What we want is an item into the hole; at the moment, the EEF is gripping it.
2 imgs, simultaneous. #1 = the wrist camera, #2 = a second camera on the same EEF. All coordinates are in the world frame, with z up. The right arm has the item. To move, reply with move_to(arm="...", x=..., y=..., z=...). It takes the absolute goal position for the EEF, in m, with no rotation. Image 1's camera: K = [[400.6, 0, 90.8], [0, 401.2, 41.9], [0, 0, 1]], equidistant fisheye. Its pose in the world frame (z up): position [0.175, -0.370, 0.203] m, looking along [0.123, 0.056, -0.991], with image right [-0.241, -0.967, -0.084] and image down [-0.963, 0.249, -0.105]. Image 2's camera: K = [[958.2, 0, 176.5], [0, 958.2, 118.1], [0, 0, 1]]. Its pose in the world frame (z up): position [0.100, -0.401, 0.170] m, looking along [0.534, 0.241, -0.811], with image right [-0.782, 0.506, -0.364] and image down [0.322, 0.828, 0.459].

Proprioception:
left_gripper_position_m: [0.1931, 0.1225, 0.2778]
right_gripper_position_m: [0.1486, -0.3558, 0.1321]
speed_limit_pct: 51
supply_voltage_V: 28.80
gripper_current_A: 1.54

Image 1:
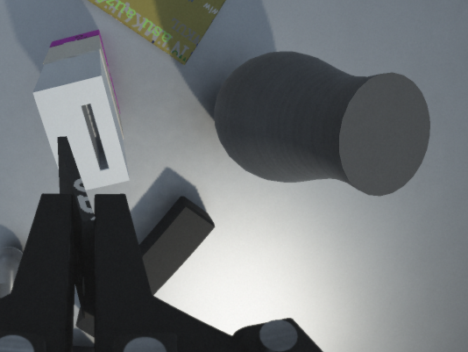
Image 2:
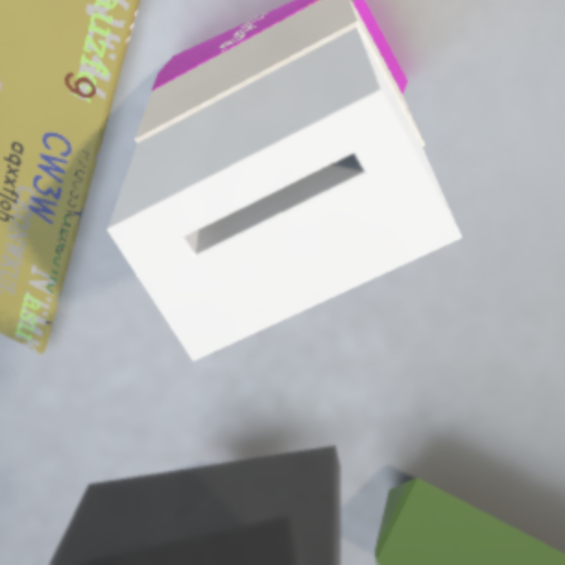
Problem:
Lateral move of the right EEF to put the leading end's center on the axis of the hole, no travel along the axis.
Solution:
move_to(arm="right", x=0.1393, y=-0.3614, z=0.1288)

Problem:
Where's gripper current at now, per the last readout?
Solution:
1.54 A

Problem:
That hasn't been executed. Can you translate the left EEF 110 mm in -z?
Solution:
move_to(arm="left", x=0.1931, y=0.1225, z=0.1678)
